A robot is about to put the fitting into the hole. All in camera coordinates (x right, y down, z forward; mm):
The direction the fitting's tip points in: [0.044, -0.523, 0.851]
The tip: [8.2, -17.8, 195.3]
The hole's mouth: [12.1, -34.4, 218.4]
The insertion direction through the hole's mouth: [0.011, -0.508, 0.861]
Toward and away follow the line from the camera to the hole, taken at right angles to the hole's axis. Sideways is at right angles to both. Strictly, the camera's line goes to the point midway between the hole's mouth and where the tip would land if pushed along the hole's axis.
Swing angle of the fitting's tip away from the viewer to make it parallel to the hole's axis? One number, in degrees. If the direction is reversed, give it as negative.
1
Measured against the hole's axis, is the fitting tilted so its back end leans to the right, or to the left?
left
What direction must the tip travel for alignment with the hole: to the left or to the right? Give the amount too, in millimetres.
4 mm right
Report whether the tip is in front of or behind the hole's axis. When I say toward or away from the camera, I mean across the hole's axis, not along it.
behind
